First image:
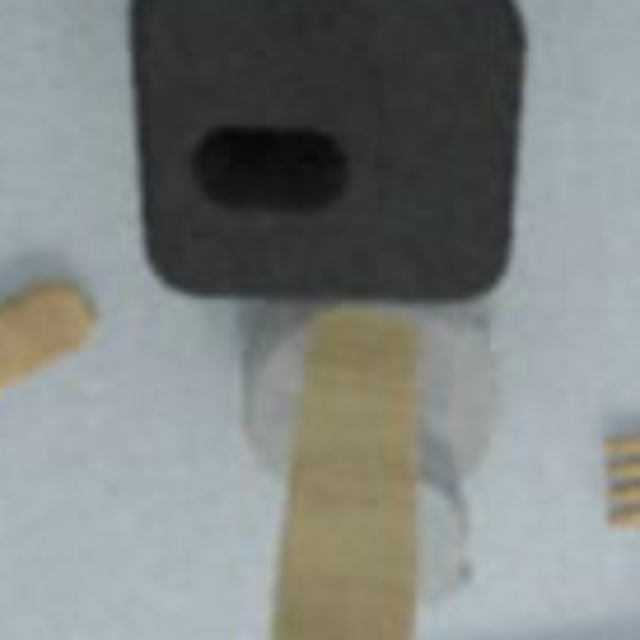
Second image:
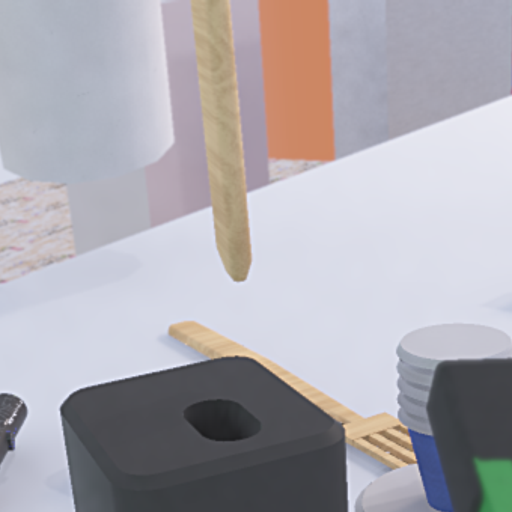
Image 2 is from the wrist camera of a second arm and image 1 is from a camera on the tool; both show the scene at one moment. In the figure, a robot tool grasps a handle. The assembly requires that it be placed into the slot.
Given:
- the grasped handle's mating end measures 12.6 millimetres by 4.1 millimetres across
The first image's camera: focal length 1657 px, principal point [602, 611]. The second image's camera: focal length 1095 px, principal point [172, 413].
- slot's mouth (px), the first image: [271, 169]
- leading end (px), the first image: [366, 319]
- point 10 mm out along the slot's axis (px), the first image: [272, 203]
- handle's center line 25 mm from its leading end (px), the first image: [358, 419]
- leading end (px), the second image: [235, 274]
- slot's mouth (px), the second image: [221, 419]
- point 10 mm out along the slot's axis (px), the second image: [216, 366]
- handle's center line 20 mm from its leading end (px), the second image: [225, 163]
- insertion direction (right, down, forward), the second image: [0.10, 0.91, 0.39]
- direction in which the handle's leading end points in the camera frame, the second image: [0.12, 0.87, 0.48]
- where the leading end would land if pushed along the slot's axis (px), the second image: [245, 389]
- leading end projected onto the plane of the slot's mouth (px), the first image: [357, 239]
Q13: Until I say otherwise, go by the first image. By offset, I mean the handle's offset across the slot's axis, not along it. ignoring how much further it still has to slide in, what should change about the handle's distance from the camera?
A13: make it closer
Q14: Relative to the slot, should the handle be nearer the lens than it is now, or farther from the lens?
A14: Nearer
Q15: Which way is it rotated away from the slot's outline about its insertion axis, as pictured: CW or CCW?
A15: CW
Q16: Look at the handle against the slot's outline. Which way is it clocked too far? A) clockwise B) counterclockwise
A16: A
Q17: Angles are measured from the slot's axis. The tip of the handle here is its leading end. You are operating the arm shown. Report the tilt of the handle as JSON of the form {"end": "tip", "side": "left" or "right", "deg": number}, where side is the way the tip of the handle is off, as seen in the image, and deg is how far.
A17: {"end": "tip", "side": "right", "deg": 5}
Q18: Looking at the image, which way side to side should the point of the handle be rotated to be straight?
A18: Left
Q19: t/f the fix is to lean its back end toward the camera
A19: false
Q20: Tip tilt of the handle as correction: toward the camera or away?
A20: As correction, the tip should be tilted 3° toward the camera.
